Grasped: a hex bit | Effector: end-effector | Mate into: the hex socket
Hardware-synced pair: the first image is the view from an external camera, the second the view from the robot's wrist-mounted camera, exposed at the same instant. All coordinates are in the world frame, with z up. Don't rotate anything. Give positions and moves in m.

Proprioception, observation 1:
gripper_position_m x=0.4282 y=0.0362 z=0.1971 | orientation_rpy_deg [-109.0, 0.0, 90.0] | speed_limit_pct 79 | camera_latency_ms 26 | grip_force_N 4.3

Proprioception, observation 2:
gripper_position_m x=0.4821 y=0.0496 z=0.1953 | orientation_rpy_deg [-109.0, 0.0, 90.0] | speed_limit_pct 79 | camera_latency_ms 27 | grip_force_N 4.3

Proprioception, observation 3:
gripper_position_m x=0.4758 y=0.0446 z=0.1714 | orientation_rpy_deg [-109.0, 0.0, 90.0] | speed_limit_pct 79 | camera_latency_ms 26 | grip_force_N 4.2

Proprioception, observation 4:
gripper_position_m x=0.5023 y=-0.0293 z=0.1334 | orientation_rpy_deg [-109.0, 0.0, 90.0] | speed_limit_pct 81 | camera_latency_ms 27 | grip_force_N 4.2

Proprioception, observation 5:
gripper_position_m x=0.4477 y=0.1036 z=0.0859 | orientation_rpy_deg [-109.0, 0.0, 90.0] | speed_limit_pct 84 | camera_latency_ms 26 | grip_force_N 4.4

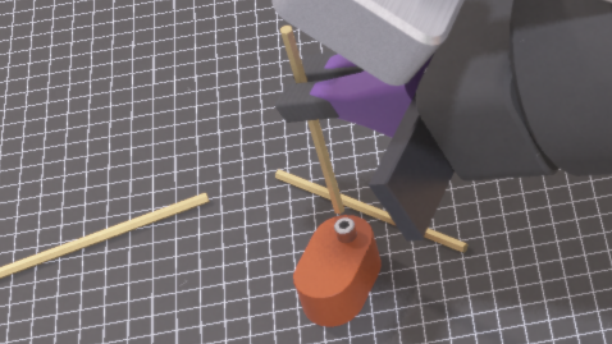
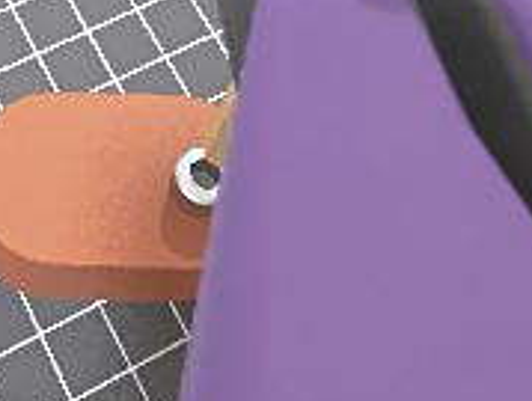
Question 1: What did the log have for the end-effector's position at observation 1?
x=0.4282 y=0.0362 z=0.1971

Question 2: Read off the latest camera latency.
26 ms

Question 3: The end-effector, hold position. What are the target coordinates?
x=0.4477 y=0.1036 z=0.0859
